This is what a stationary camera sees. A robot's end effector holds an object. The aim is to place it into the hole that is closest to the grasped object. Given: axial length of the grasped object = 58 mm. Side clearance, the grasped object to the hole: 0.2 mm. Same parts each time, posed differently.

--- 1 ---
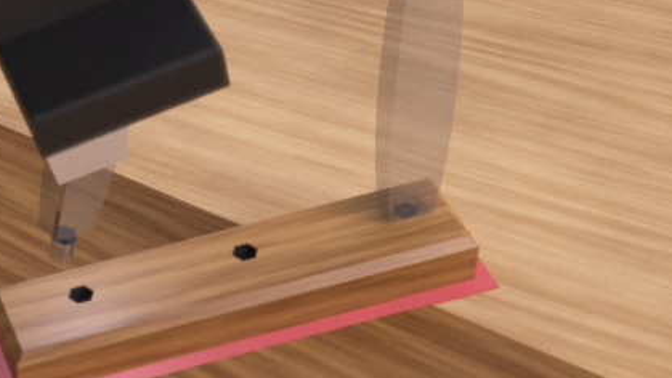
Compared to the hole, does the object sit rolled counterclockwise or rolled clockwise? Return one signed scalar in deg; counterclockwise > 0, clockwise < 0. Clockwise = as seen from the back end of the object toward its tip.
23
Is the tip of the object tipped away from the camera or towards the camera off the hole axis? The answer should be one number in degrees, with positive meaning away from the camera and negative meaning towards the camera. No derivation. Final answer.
-3
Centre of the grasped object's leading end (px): [59, 257]
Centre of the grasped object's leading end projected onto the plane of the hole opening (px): [63, 298]

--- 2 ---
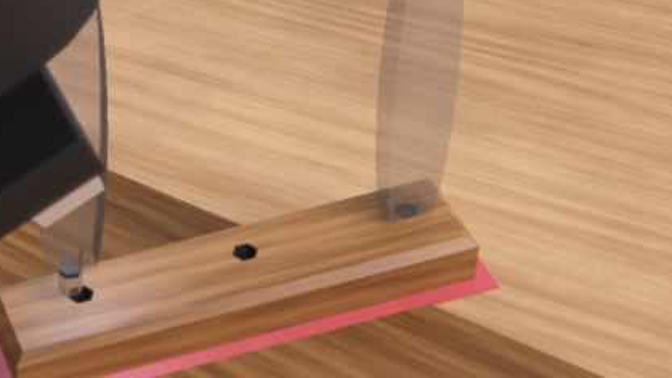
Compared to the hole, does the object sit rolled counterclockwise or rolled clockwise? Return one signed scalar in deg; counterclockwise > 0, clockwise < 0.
-7
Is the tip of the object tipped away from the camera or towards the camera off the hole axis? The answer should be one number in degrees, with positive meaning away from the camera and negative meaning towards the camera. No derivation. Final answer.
0
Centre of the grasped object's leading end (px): [70, 289]
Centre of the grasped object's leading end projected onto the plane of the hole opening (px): [71, 297]

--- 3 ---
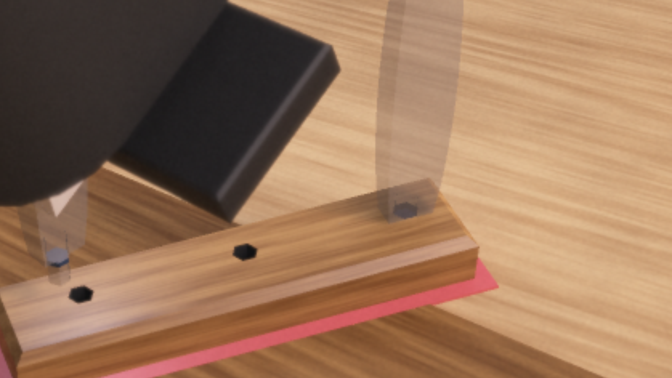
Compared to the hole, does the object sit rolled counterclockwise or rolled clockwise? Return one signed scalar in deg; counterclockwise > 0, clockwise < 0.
21
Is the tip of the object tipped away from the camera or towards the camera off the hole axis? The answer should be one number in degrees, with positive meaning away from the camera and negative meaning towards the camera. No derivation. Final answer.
0
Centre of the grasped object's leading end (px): [59, 278]
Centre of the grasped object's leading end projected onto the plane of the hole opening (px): [61, 300]

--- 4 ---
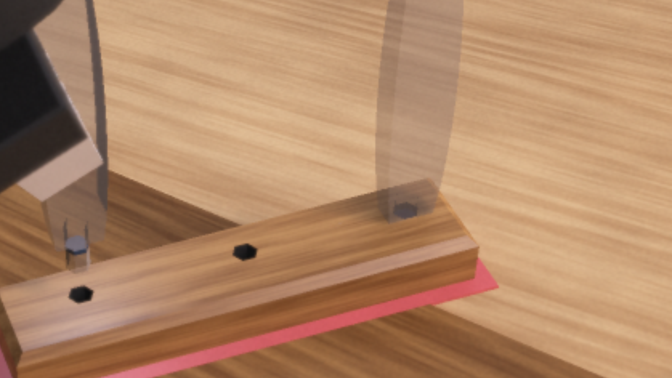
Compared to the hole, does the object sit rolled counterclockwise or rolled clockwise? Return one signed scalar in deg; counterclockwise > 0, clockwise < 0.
0
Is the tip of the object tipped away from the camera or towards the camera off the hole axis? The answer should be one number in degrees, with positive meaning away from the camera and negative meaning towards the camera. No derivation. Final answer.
0
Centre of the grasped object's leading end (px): [78, 266]
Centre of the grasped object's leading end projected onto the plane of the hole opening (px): [81, 294]
